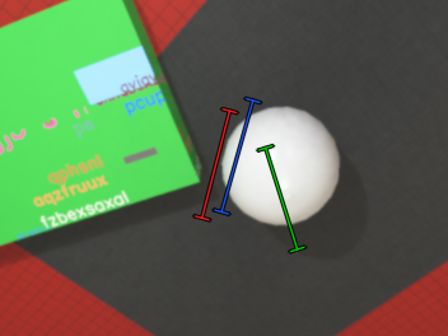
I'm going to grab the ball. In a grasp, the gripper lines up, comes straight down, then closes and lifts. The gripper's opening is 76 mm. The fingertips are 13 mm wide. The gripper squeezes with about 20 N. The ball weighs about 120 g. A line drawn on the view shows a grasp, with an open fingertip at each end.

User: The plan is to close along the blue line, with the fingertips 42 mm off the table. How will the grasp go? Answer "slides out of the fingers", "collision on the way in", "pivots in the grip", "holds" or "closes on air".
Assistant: slides out of the fingers
